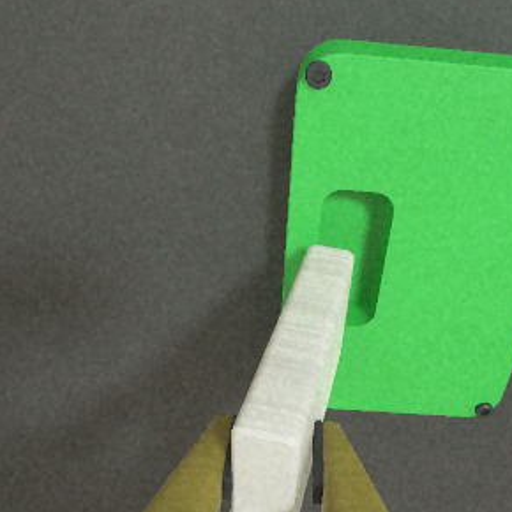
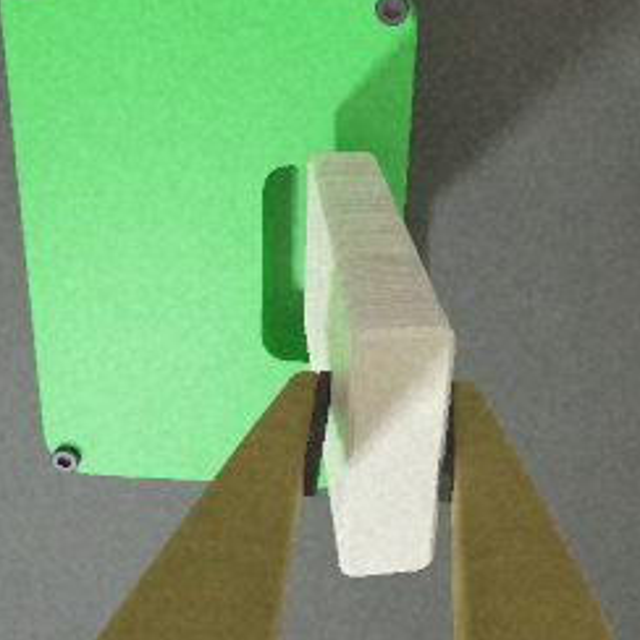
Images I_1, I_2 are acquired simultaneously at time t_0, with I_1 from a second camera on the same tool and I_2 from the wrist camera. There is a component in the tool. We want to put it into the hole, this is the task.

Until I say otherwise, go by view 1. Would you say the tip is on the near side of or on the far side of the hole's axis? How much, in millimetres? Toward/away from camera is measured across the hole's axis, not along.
10 mm to the far side

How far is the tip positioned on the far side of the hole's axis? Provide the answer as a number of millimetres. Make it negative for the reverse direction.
10

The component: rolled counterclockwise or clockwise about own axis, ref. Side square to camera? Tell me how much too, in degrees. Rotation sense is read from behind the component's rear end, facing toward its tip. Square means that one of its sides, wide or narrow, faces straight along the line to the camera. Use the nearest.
9° counterclockwise

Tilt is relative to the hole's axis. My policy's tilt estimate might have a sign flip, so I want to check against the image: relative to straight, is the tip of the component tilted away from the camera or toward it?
The tip is tilted away from the camera.

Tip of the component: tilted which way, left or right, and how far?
11° to the right

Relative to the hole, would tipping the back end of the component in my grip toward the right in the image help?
Yes

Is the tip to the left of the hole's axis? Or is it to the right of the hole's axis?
Left
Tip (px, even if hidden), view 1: [325, 303]
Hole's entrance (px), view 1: [349, 263]
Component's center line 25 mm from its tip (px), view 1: [309, 353]
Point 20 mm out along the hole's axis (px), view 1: [353, 300]
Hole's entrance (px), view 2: [309, 269]
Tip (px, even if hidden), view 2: [338, 242]
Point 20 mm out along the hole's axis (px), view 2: [298, 310]
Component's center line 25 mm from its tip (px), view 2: [352, 295]
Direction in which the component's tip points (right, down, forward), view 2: [-0.21, -0.38, 0.90]
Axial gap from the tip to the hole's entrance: 8 mm
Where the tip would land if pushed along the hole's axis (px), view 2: [341, 228]
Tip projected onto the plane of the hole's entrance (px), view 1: [325, 289]

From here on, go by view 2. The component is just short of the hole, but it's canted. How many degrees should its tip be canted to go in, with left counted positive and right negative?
-11°

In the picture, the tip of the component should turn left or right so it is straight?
right
